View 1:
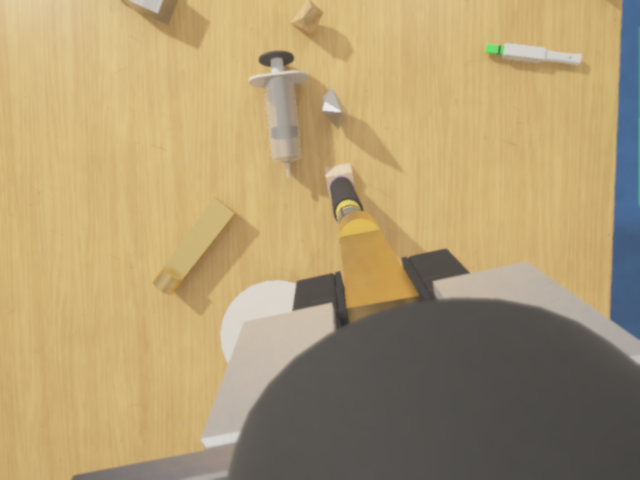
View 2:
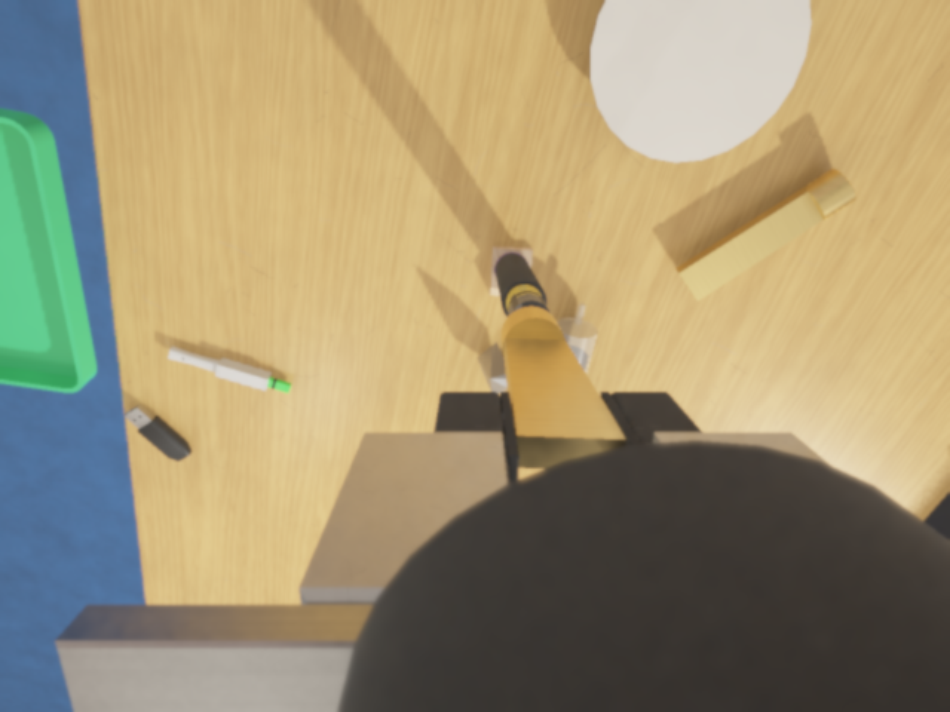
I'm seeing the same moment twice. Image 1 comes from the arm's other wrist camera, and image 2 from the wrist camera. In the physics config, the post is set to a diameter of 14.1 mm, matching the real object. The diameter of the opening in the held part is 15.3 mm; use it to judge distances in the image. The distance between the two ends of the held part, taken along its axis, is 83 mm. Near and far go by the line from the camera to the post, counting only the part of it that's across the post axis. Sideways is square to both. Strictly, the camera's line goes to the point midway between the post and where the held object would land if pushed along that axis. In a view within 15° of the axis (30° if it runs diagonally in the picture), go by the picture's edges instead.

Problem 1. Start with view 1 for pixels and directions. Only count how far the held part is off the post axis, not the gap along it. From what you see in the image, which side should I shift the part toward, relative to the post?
The left
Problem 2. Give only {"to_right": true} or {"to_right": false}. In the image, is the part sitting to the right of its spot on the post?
{"to_right": true}
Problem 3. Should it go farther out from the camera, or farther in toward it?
Farther out from the camera, 1 mm.
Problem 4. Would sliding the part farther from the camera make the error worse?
No
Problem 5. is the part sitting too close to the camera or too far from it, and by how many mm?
too close to the camera, 1 mm
